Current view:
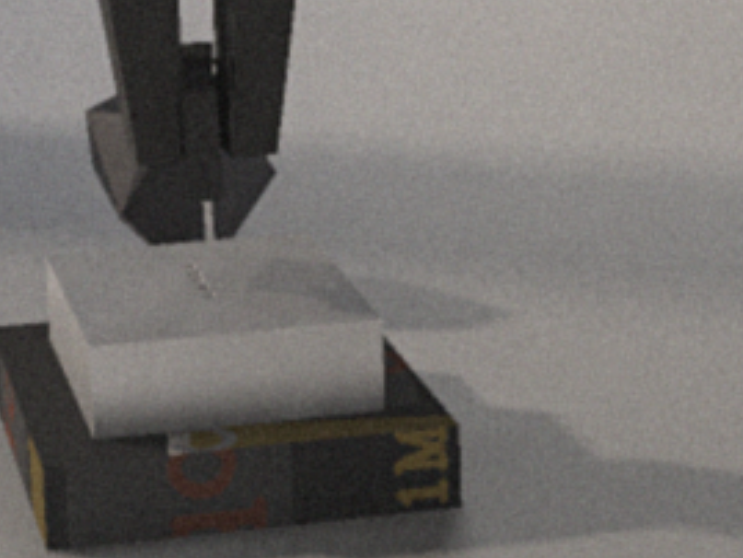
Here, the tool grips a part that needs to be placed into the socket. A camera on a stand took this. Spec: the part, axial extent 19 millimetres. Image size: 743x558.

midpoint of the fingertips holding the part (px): (202, 152)
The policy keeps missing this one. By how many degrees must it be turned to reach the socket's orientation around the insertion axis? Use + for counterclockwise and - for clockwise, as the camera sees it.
10.1°
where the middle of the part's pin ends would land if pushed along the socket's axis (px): (211, 267)
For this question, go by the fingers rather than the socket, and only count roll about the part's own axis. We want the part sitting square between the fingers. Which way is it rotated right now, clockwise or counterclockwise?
Right now it's rotated clockwise, by 9.8°.
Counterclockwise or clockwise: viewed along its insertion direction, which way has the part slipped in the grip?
It has slipped clockwise in the grip.
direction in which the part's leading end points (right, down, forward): [0.08, 0.95, 0.31]
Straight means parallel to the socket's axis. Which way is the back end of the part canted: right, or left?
It's canted left.
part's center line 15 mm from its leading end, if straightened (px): (204, 96)
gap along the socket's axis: 3.7 mm
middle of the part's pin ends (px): (209, 233)
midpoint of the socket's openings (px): (198, 280)
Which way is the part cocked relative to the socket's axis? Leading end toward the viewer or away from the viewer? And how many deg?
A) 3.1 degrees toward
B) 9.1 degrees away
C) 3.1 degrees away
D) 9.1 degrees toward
B
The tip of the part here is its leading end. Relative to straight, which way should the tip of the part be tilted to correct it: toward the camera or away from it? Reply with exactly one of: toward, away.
toward
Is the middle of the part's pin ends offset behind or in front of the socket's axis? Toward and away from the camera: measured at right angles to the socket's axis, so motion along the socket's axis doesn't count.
behind
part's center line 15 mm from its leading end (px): (199, 103)
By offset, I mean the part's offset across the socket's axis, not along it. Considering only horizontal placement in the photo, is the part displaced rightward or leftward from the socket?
It's displaced rightward.
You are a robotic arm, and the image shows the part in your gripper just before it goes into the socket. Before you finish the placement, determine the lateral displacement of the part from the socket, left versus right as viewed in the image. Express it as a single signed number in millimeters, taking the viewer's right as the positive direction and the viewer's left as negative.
+1.4 mm
